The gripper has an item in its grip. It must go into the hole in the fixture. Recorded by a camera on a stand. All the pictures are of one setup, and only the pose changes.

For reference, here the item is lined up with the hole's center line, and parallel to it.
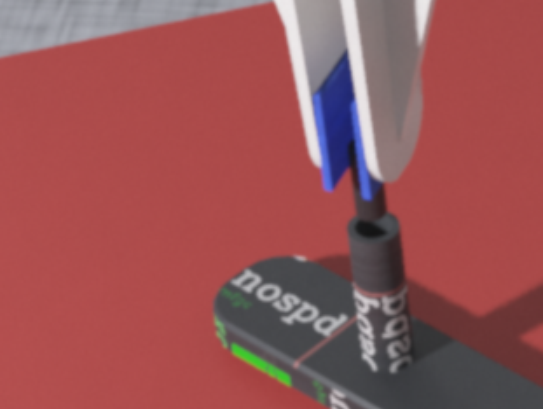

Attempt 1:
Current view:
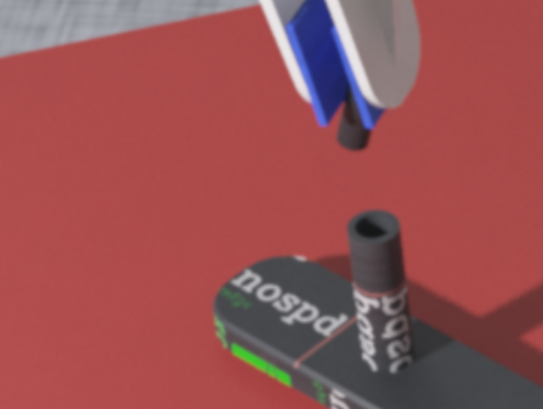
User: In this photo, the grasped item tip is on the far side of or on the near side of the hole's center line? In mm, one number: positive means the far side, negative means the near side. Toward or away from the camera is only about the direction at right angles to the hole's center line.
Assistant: -3.9
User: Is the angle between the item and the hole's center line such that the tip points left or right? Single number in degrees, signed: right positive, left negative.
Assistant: -15
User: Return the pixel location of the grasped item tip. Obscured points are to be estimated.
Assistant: (352, 139)
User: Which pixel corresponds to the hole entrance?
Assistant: (373, 226)

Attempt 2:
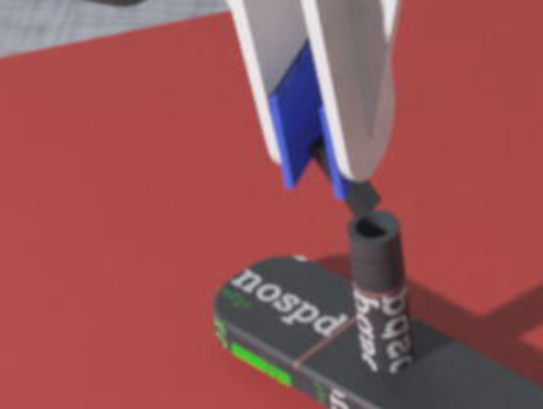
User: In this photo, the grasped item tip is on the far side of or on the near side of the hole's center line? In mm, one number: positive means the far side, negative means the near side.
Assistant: -7.7
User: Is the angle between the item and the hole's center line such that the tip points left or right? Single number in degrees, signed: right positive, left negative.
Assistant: 27
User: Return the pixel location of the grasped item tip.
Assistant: (367, 207)
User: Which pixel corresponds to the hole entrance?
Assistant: (373, 226)

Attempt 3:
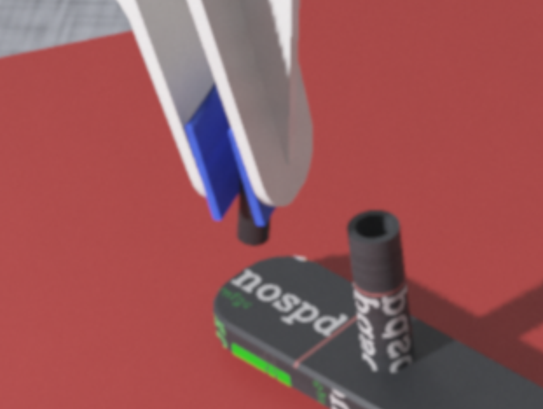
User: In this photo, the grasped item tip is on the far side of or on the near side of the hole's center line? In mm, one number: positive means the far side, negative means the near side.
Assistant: -8.4
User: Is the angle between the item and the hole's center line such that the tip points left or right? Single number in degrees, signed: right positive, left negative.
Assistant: -10
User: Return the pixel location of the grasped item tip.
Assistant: (253, 235)
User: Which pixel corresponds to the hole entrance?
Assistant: (373, 226)

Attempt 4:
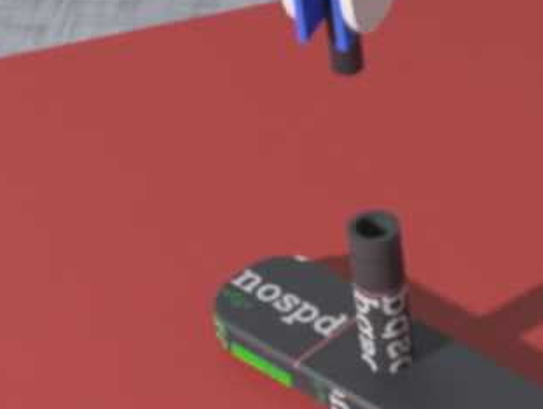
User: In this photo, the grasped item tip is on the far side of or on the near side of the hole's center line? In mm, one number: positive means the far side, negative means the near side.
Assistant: 4.2
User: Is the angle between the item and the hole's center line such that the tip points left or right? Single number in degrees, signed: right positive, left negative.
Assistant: 0
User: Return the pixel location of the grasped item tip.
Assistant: (347, 66)
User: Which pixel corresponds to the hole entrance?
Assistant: (373, 226)

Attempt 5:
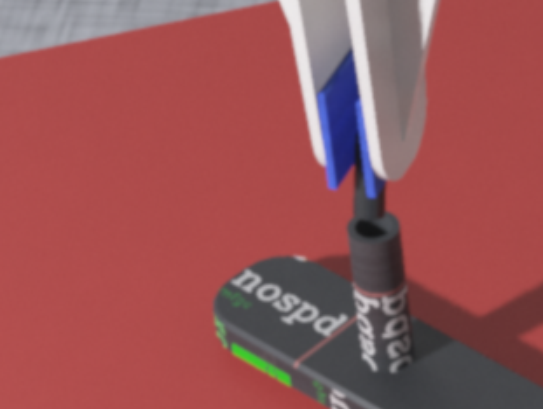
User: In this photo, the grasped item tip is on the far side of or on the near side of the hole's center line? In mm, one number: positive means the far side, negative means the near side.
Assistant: -1.2
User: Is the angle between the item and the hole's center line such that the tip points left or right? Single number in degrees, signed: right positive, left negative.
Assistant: -8
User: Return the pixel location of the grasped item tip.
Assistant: (368, 214)
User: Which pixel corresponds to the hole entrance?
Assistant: (373, 226)
